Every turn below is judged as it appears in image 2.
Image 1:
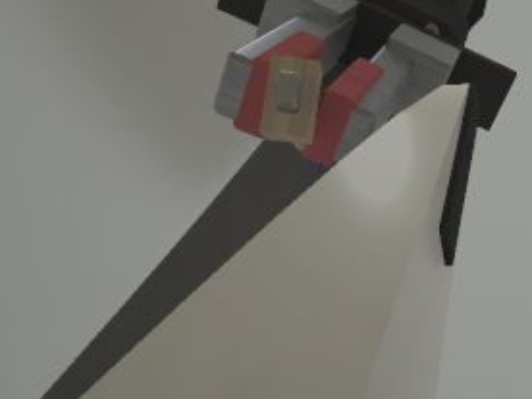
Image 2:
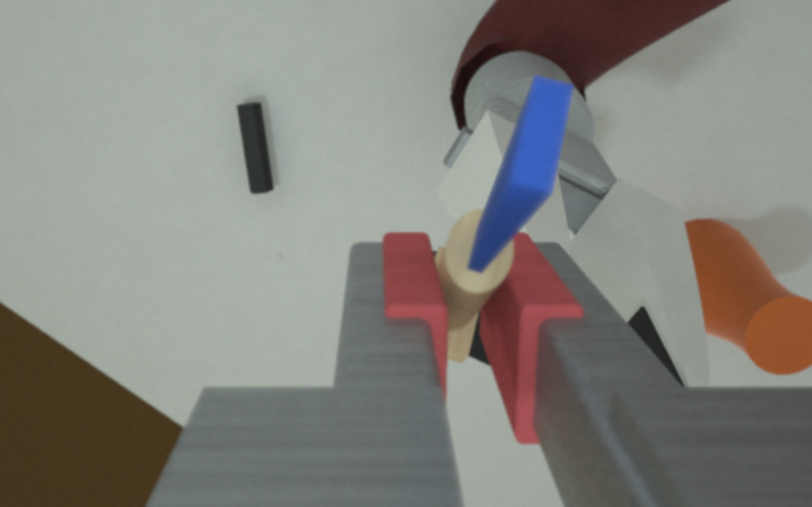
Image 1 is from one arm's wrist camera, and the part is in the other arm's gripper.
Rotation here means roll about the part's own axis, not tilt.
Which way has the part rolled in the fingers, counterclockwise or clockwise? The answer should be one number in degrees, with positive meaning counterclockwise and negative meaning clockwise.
-18
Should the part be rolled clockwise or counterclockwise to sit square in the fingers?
Counterclockwise
